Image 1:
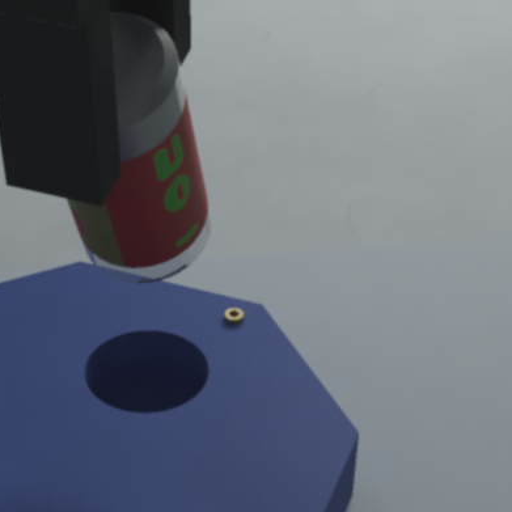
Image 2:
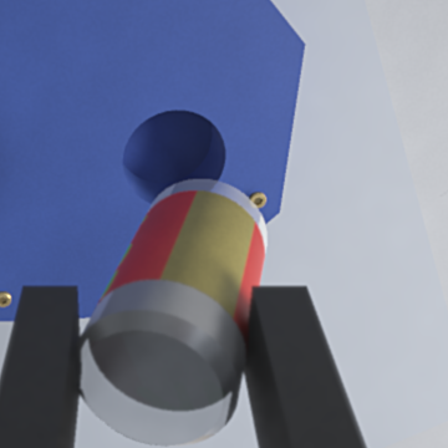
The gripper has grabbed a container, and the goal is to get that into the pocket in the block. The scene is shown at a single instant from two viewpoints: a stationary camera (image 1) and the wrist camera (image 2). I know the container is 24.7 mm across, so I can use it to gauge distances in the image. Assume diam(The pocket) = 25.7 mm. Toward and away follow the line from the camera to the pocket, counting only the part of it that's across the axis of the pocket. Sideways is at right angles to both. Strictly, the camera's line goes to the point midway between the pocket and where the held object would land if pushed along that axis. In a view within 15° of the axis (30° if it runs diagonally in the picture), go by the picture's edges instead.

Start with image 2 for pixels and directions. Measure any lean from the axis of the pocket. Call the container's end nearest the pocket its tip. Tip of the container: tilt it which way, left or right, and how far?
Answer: 20° to the left
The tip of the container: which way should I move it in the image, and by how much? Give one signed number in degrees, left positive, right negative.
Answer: 20°
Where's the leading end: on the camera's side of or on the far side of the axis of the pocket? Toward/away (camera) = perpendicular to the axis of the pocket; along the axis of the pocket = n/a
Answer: far side
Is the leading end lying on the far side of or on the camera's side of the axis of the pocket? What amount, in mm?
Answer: far side, 1.2 mm
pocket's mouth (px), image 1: (146, 370)
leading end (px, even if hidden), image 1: (148, 232)
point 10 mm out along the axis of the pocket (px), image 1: (145, 333)
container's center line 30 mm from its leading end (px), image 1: (121, 137)
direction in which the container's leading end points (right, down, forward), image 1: [0.17, 0.46, 0.87]
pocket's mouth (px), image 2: (174, 160)
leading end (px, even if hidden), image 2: (206, 231)
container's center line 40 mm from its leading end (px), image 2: (164, 350)
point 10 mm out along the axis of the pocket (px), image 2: (182, 176)
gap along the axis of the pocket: 35.0 mm
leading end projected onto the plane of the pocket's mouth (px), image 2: (175, 164)
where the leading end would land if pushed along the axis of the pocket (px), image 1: (152, 370)
